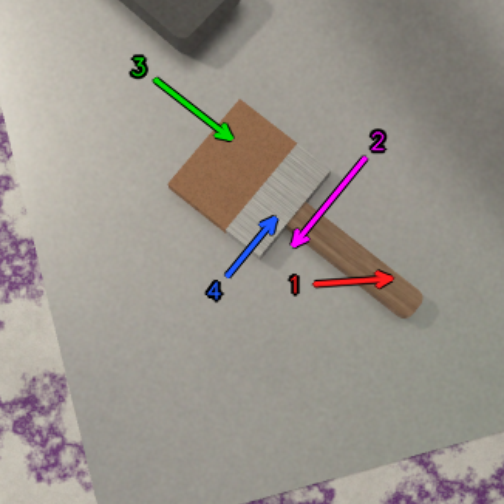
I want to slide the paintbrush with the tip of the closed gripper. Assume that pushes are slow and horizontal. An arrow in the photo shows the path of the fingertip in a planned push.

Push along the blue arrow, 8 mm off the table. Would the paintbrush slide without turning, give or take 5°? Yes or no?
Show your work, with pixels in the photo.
The push goes from (228, 275) to (274, 219).
In the photo, it goes mostly up.
The center of mass is at (282, 205).
The push's line passes through the center of mass.
Pushing up, through the center of mass, slides it with almost no turn.
Answer: Yes
